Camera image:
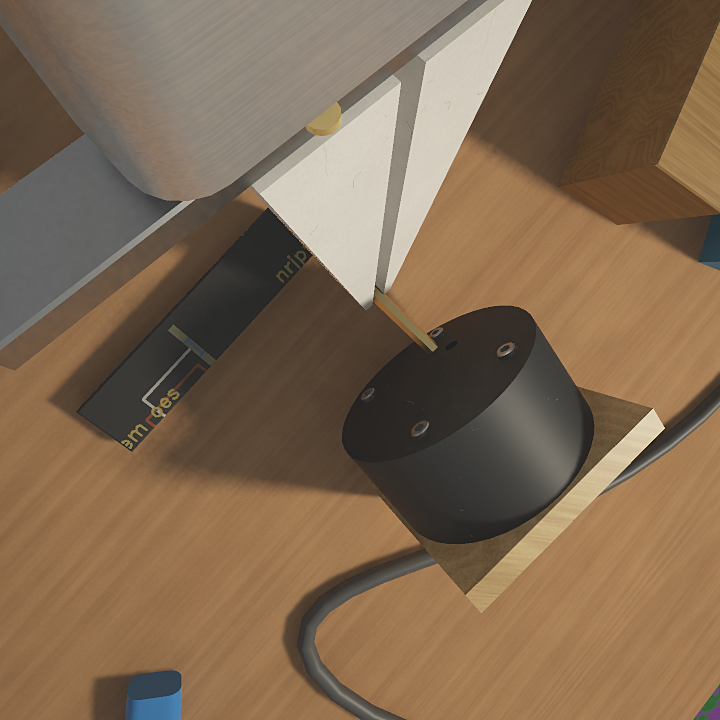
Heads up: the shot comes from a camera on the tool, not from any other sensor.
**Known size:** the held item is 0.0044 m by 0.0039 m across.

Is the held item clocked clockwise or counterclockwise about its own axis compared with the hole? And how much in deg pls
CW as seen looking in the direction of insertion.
Unclear from this view: probably between 5° clockwise and 28° counterclockwise. I'd look again from closer, or from another side.
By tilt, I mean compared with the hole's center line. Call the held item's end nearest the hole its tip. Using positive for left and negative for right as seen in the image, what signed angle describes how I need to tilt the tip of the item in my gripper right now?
10°
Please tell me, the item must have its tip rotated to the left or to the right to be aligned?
To the left.
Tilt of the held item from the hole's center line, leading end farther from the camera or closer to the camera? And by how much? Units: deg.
Closer, 15°
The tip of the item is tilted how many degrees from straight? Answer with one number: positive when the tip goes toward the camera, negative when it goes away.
+15°
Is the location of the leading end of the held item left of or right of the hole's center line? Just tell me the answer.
Left
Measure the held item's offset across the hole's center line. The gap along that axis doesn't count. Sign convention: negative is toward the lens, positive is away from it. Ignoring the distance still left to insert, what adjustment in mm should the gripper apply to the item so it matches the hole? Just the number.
3
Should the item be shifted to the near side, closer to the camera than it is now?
No
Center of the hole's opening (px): [451, 345]
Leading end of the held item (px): [434, 350]
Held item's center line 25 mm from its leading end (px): [377, 296]
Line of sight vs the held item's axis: 82°
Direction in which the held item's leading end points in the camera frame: [0.72, 0.69, 0.04]
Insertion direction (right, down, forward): [0.59, 0.74, 0.32]
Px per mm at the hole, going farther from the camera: 1.2
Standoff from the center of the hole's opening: 0.003 m
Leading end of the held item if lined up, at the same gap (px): [445, 337]
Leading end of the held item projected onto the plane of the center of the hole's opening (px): [439, 358]
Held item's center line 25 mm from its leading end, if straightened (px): [388, 288]
